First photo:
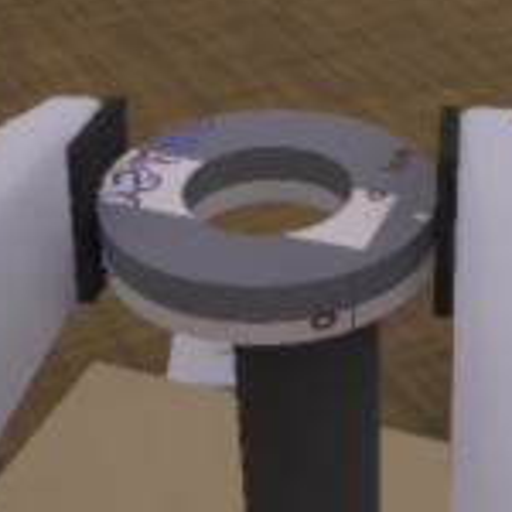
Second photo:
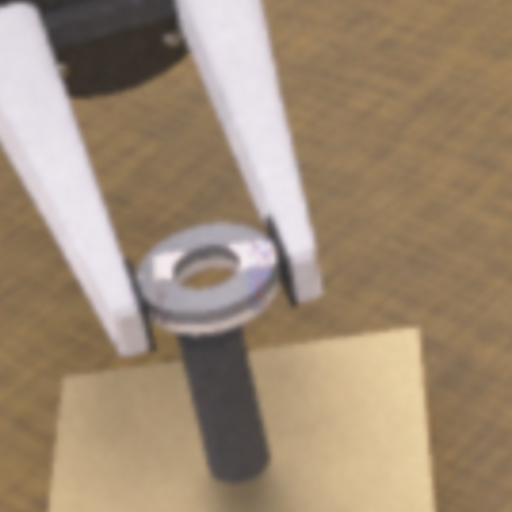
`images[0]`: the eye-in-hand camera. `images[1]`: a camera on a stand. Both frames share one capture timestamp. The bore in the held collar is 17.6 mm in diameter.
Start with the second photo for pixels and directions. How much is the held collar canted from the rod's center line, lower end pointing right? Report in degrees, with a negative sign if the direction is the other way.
0
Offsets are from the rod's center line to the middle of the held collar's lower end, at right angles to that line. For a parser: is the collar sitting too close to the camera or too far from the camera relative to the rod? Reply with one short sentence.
It is too far from the camera.
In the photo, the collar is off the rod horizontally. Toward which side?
The right side
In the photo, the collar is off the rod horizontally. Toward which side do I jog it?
The left side
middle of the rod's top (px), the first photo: [305, 305]
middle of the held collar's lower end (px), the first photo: [270, 245]
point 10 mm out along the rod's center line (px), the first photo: [302, 228]
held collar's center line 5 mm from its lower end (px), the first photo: [268, 204]
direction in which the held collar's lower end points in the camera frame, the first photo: [0.02, 0.86, 0.51]
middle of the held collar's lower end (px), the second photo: [211, 289]
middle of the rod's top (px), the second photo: [209, 329]
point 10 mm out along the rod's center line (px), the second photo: [201, 298]
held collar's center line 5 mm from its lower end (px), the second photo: [207, 273]
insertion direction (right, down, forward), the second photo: [0.14, 0.85, 0.50]
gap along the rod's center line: 0.96 cm
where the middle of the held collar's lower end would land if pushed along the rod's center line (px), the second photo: [217, 319]
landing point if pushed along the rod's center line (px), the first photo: [274, 319]
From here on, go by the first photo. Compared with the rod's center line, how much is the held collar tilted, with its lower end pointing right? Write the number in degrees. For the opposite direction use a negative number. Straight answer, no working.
0
